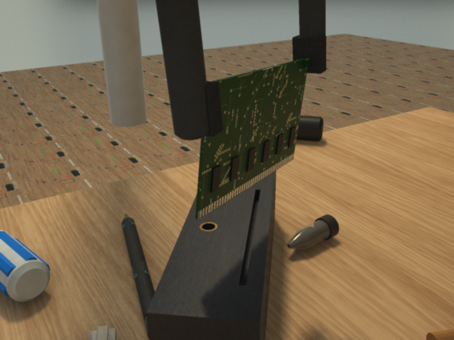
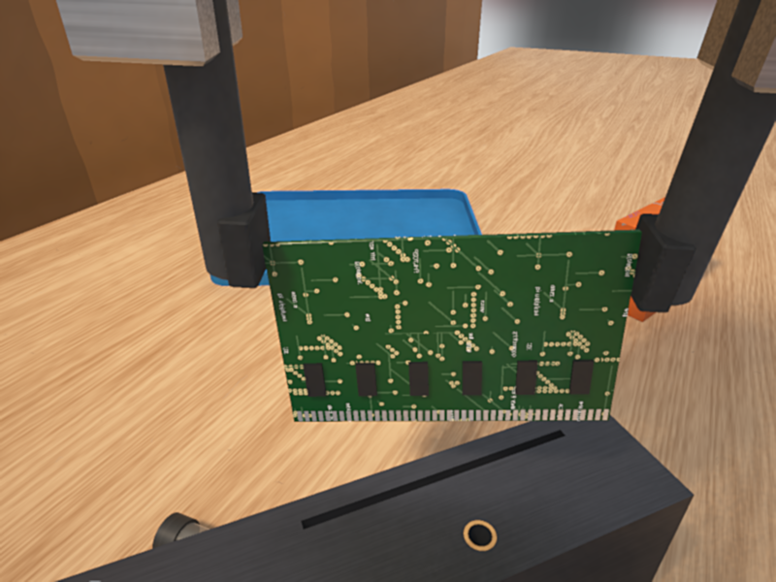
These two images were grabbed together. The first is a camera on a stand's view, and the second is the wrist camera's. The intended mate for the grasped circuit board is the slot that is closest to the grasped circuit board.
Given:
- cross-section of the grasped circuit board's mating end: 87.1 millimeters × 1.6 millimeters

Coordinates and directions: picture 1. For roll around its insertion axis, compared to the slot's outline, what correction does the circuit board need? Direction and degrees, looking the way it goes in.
Counterclockwise 25°

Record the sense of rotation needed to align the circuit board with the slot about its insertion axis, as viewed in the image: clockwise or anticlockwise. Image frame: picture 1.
anticlockwise

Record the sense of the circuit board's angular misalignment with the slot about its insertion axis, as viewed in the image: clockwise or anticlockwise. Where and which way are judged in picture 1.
clockwise

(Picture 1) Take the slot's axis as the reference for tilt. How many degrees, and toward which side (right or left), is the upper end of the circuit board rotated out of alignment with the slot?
6° to the right

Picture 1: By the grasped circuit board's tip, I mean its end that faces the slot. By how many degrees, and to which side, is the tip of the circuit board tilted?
6° to the left
